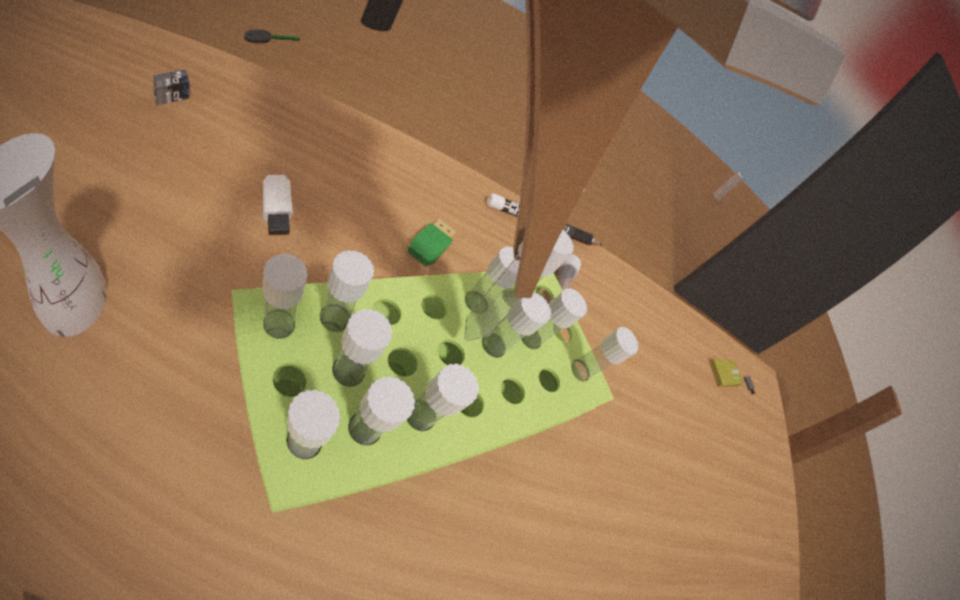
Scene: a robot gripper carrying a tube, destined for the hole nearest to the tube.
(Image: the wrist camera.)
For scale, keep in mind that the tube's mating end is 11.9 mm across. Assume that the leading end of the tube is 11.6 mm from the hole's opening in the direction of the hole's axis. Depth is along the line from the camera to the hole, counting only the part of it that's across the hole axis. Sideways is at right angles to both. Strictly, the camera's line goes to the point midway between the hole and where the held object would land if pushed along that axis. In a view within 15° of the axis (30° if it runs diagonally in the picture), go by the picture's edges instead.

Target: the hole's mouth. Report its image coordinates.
(451, 353)
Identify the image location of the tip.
(467, 338)
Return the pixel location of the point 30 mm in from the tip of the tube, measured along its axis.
(501, 298)
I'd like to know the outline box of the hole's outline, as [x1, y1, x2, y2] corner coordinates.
[437, 339, 465, 366]
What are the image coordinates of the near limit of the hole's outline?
(442, 361)
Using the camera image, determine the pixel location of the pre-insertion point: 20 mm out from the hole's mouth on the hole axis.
(471, 333)
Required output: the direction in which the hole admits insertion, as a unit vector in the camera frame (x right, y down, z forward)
[-0.46, 0.51, 0.73]
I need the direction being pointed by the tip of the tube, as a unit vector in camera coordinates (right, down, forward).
[-0.46, 0.57, 0.68]
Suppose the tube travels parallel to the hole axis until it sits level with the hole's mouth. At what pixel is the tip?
(456, 349)
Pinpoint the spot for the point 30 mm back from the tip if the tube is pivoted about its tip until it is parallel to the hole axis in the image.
(501, 303)
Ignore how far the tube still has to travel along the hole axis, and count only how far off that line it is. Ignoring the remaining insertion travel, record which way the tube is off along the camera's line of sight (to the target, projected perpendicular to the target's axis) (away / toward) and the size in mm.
Away, 3 mm
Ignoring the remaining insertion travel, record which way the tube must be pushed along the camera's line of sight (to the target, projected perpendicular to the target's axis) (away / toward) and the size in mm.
Toward, 3 mm
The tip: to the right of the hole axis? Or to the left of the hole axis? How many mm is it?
0 mm
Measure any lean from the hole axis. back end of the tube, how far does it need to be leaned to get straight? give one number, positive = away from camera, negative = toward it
-4°
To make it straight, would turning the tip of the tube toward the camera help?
No
